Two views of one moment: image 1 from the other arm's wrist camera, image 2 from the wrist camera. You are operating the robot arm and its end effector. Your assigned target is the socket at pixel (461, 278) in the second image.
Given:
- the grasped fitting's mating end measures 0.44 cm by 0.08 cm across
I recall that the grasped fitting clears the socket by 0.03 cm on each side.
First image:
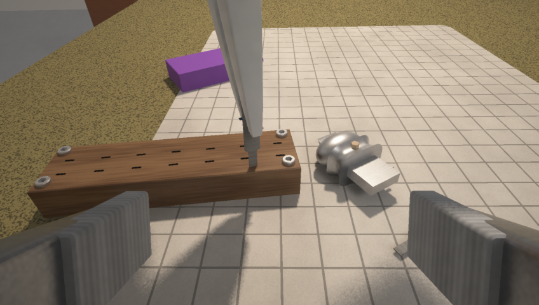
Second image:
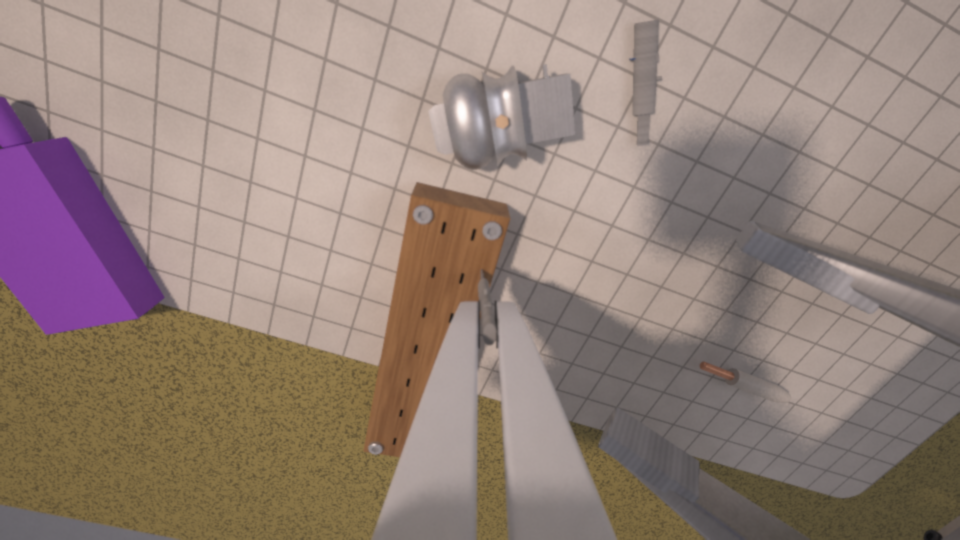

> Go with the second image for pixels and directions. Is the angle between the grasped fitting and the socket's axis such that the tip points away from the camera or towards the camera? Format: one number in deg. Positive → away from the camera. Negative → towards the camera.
0
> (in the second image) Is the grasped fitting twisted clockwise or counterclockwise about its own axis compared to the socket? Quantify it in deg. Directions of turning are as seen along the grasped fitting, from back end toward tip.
counterclockwise, 14°
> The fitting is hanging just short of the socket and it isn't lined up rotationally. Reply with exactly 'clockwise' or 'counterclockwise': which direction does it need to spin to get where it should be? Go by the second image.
clockwise
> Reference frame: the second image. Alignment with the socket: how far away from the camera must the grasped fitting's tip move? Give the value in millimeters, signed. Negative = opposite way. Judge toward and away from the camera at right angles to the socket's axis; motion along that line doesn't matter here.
+2.0
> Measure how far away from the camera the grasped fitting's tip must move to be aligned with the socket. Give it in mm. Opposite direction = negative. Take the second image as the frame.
+2.0
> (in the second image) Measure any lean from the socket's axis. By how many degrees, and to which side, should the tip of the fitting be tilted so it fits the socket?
2° to the right
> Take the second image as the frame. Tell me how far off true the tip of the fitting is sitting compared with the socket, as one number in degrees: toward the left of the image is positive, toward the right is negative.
2°
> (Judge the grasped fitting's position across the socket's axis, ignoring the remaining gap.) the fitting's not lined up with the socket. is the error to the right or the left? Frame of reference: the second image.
to the right
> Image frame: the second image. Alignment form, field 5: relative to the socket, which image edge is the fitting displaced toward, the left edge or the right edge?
Right edge
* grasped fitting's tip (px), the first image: (253, 165)
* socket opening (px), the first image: (245, 158)
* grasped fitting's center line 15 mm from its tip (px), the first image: (252, 142)
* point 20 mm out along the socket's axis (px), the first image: (242, 125)
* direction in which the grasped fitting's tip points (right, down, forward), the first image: [0.01, 0.77, 0.63]
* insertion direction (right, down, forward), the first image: [0.02, 0.79, 0.61]
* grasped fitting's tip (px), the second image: (481, 273)
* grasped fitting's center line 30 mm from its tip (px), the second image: (487, 317)
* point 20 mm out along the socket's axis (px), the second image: (460, 306)
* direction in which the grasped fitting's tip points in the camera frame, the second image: [-0.06, -0.45, 0.89]
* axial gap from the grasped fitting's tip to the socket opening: 0.2 mm
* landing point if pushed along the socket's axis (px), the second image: (481, 273)
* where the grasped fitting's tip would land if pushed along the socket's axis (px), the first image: (253, 166)
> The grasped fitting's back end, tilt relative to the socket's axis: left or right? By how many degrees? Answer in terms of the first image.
right, 1°
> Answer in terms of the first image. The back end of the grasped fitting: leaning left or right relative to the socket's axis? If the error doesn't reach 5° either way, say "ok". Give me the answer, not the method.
ok
